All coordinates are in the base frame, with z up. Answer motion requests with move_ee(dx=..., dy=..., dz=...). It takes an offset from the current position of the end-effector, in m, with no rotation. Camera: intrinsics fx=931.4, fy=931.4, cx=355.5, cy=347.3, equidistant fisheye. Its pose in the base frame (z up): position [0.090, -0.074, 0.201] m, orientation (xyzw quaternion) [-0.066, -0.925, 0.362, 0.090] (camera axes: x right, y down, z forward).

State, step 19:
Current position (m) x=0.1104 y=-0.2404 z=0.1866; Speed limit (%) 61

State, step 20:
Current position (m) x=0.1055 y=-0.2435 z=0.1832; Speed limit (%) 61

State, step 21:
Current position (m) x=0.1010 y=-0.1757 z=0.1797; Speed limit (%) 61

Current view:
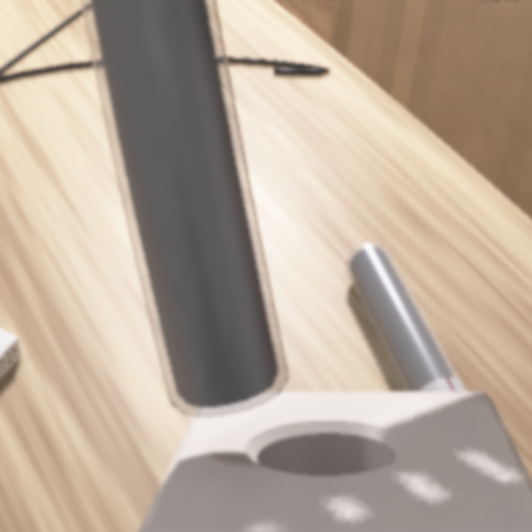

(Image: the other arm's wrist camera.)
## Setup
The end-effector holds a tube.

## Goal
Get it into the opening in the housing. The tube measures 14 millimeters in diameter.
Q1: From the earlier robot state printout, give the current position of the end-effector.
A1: x=0.1010 y=-0.1757 z=0.1797

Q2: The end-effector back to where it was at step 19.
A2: move_ee(dx=0.0094, dy=-0.0647, dz=0.0069)
